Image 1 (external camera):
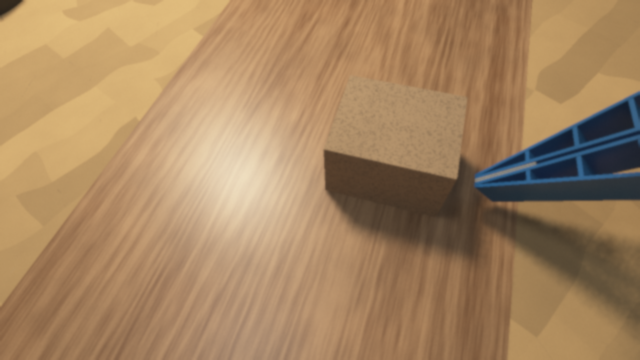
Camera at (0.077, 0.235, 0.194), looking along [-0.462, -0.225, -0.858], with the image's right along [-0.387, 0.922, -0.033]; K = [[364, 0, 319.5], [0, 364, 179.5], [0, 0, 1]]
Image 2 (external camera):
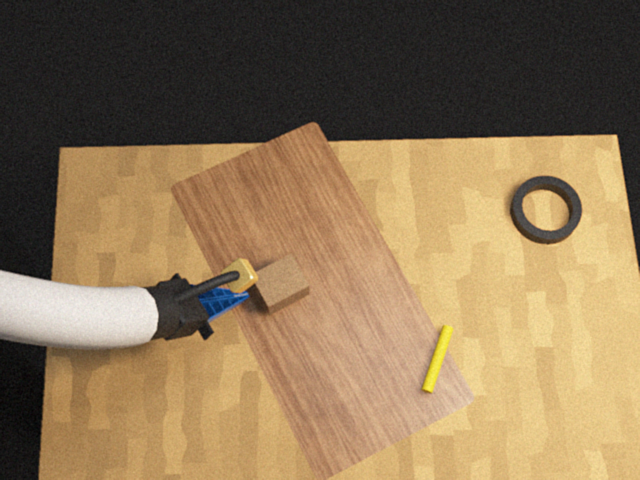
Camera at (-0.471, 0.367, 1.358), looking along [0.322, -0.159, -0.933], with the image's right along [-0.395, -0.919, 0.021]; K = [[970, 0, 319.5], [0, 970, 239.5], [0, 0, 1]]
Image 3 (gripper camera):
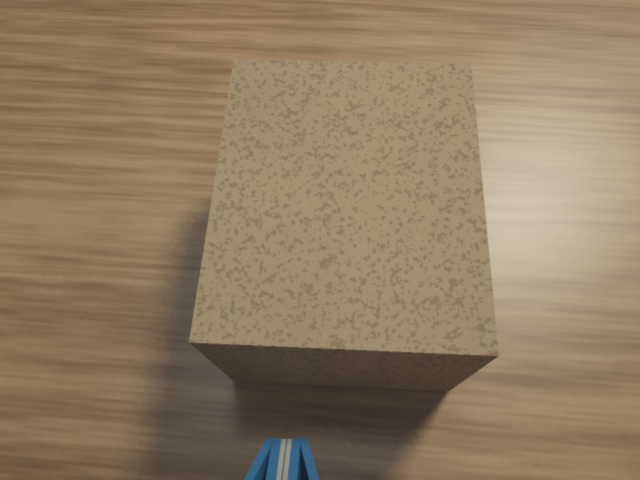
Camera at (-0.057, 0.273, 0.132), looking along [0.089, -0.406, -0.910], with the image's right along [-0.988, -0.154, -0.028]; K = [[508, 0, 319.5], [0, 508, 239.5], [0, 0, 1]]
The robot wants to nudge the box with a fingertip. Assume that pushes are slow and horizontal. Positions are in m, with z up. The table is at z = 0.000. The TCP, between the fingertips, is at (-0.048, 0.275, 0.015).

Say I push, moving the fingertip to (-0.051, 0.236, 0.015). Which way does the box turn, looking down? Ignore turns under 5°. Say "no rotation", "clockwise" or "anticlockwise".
no rotation

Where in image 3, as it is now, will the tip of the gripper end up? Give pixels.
(331, 300)
